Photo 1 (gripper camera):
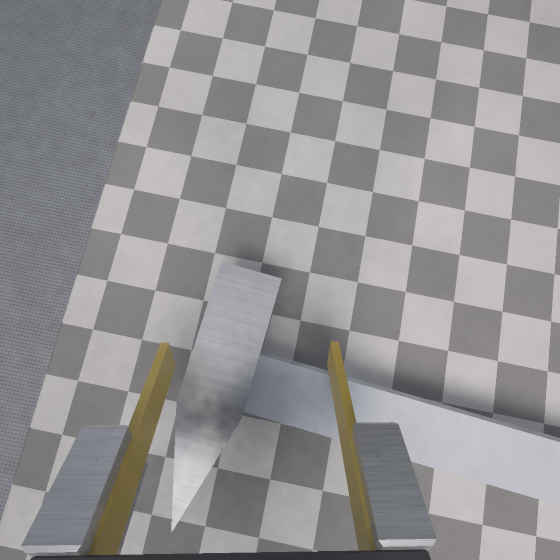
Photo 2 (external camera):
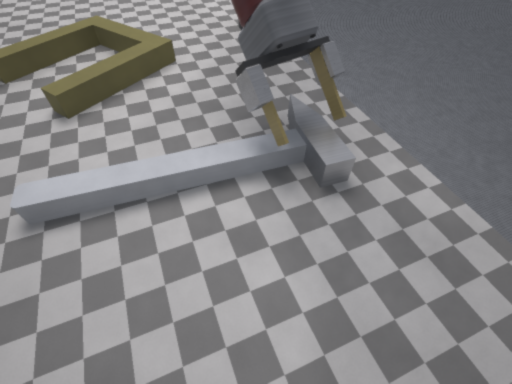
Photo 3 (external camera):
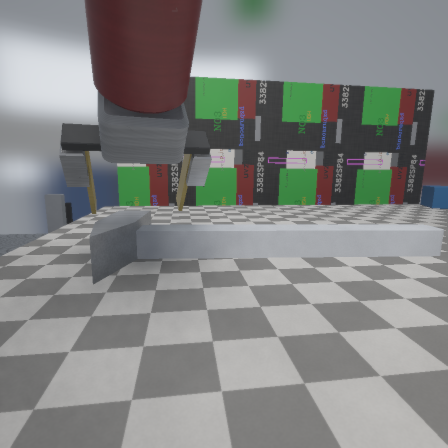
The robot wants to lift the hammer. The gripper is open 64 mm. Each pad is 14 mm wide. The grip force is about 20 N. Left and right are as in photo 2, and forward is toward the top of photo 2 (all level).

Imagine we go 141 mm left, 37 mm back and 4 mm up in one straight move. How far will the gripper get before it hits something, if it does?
All the way
